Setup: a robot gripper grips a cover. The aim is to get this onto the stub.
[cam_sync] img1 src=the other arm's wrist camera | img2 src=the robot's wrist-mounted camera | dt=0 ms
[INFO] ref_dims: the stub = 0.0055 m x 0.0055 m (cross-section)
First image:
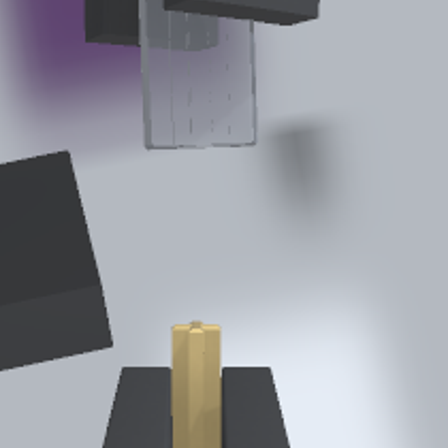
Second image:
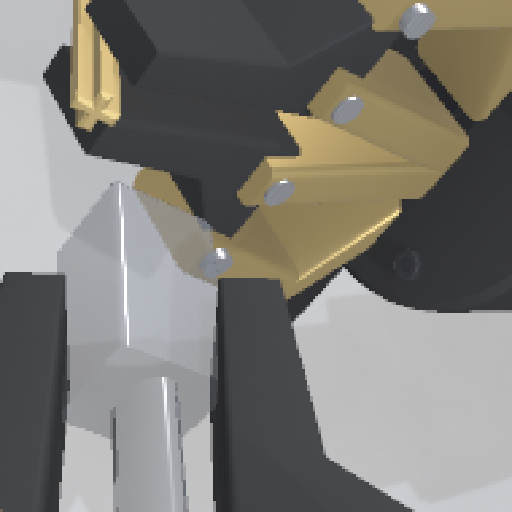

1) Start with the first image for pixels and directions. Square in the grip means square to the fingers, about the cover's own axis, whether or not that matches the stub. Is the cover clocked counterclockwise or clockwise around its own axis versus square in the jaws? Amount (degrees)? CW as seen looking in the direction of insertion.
32° clockwise
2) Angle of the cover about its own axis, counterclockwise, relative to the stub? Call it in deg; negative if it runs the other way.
-1
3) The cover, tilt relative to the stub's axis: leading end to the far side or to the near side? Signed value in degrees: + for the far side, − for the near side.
2
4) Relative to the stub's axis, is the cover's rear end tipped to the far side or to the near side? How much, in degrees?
2° to the near side
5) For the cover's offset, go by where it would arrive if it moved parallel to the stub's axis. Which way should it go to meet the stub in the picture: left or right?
Left
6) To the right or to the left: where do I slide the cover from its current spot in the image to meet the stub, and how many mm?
To the left, 1 mm
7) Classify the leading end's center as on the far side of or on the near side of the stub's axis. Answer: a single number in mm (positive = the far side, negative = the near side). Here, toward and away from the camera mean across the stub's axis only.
-4
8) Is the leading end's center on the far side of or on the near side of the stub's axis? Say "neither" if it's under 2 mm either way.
Near side
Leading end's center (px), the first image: (202, 146)
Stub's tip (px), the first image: (196, 324)
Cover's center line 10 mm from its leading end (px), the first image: (198, 51)
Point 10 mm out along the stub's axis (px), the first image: (196, 235)
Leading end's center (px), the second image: (133, 238)
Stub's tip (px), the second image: (95, 113)
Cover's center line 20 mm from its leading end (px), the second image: (143, 397)
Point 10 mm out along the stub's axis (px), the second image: (95, 167)
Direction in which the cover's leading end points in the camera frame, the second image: [-0.04, -0.70, 0.71]
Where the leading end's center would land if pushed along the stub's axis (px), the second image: (128, 123)
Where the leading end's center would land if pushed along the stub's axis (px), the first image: (201, 331)
